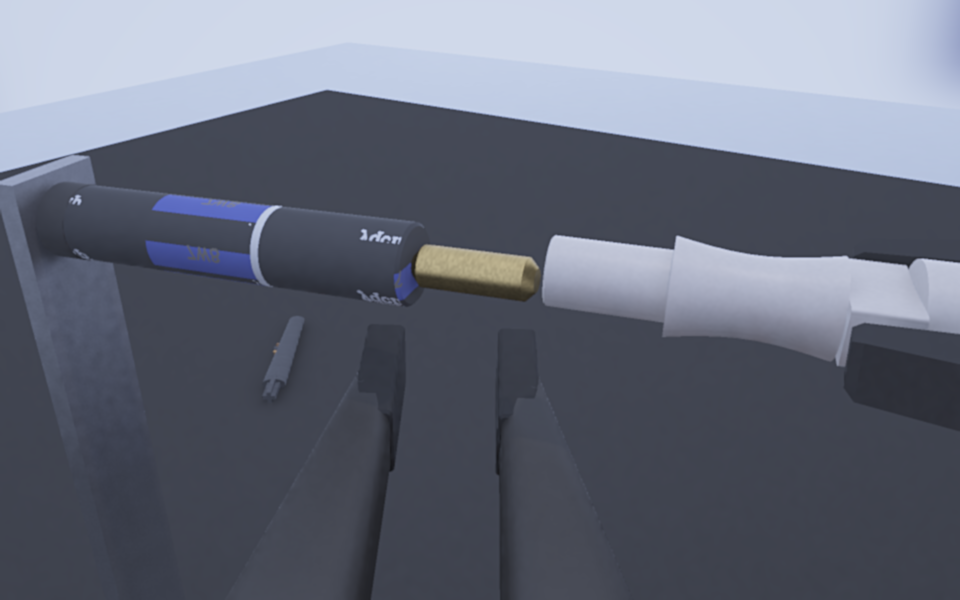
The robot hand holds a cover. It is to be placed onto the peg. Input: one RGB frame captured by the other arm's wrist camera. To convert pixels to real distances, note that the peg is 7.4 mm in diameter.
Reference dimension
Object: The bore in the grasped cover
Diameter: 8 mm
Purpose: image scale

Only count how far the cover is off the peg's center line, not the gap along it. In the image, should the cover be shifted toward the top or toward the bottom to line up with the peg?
Toward the bottom

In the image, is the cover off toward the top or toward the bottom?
Top

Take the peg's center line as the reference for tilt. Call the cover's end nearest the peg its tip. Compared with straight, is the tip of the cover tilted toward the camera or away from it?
The tip is tilted 6° toward the camera.
